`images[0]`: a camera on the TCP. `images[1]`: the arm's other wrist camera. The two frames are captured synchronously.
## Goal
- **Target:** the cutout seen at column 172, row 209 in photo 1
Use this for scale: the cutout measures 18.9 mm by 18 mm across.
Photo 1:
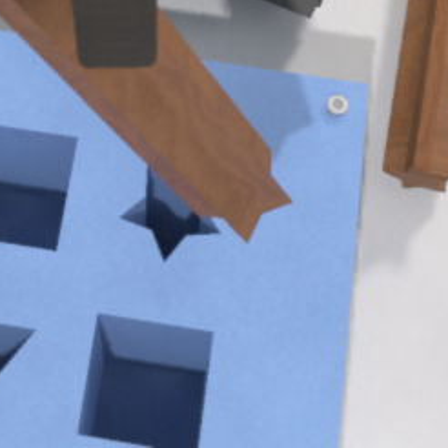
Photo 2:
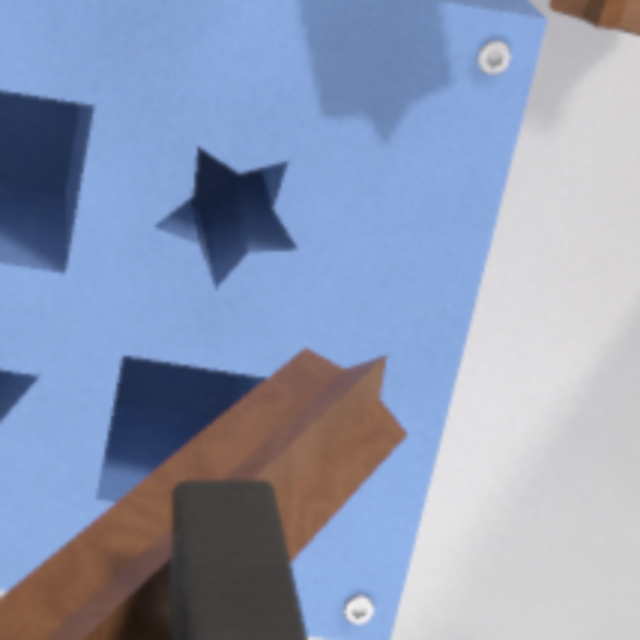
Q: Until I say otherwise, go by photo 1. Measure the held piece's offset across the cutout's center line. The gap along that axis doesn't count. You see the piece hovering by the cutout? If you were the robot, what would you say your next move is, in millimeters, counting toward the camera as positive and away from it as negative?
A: -9 mm
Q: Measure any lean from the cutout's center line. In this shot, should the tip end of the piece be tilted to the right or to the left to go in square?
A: It should be tilted to the left.
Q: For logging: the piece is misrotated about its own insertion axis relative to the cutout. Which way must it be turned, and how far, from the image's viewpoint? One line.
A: clockwise 10 degrees
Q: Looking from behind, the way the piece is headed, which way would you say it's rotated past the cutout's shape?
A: Counterclockwise.
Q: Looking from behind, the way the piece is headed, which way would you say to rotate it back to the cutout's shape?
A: Clockwise.
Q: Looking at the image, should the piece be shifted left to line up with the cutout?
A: Yes
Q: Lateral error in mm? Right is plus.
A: 12 mm
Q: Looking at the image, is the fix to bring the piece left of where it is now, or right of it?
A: The fix is to bring it left.
